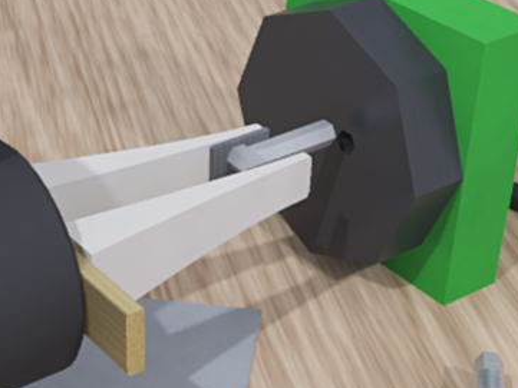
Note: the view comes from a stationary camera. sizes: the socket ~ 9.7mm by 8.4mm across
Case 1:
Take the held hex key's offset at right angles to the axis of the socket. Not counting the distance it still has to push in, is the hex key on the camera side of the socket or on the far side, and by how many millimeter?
On the camera side, 2 mm.
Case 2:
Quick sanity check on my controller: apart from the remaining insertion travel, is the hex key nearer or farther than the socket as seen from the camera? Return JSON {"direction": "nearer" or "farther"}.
{"direction": "nearer"}
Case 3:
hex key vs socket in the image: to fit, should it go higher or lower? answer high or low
low
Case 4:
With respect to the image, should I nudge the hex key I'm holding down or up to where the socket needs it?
down
